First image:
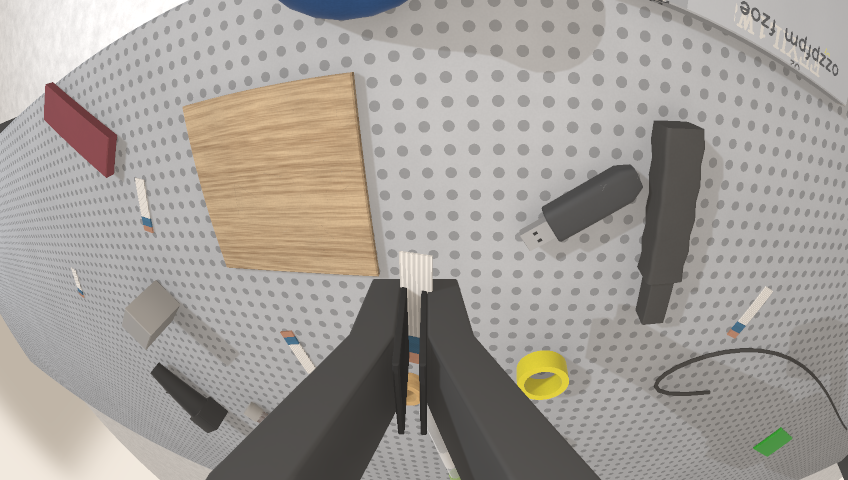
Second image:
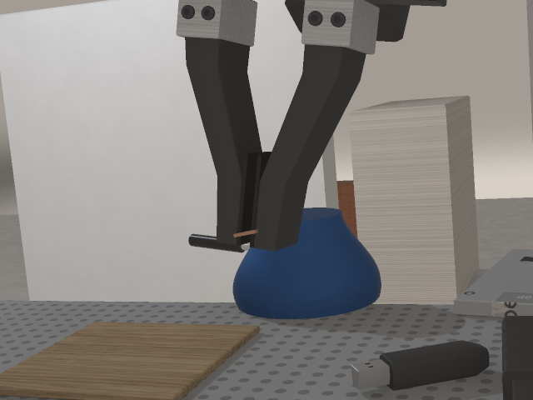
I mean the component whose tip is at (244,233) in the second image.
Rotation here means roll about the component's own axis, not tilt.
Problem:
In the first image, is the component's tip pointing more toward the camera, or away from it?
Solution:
away
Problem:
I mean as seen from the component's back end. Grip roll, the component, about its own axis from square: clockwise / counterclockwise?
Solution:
clockwise
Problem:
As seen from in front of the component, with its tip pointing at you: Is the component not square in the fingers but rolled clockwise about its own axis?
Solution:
no
